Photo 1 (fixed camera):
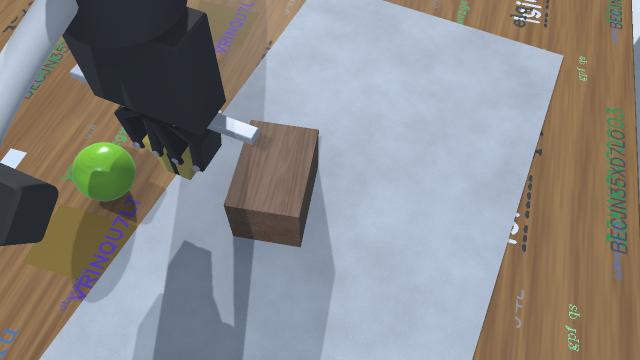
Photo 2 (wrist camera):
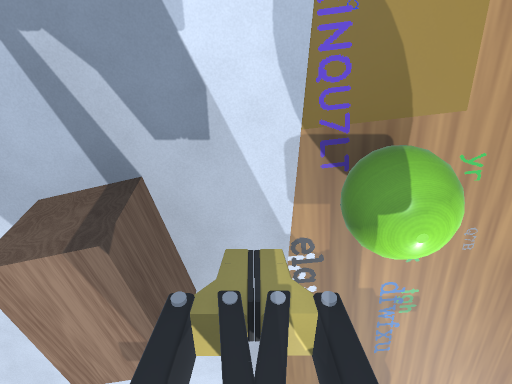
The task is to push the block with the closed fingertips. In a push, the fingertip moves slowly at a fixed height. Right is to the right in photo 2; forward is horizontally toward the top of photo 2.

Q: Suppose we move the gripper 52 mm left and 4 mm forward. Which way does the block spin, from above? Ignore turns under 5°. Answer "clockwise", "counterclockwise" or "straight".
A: counterclockwise

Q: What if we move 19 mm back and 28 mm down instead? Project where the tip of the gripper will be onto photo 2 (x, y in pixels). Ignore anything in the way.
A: (254, 257)

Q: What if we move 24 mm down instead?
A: (253, 230)

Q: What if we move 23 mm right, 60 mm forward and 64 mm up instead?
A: (438, 282)
